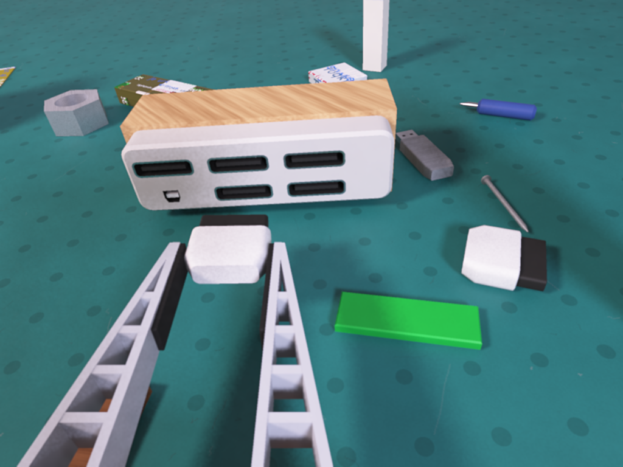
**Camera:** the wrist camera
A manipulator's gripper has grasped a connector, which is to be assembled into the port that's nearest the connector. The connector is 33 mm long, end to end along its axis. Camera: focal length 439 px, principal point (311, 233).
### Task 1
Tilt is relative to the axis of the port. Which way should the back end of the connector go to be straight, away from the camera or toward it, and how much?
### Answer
Away from the camera, 2 degrees.
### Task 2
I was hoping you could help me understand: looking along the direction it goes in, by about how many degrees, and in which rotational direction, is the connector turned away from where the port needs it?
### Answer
4° clockwise
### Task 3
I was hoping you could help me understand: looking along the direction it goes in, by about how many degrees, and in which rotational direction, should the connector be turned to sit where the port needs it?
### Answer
4° counterclockwise
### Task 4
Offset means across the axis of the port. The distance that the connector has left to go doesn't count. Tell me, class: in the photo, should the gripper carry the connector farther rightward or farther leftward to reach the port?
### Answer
It should carry it farther leftward.
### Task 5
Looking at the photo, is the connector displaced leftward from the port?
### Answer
No
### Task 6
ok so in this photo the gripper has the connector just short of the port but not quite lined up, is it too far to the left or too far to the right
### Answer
too far to the right
